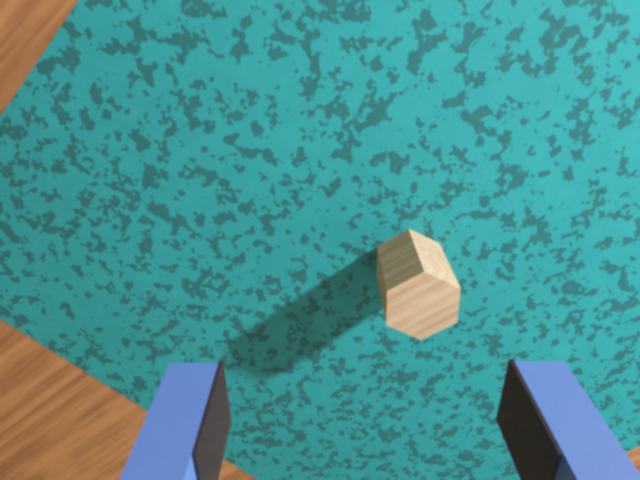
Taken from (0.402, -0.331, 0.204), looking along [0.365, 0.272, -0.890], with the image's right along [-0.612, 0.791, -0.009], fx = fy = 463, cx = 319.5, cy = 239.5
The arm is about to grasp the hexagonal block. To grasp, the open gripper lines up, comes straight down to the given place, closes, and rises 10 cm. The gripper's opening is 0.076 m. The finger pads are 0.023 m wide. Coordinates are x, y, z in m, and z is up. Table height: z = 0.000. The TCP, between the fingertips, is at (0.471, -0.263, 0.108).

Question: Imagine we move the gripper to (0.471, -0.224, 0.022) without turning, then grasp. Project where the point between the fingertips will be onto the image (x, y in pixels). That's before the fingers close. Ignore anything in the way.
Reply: (414, 292)

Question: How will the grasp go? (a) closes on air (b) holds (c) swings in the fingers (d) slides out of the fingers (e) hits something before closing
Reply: b
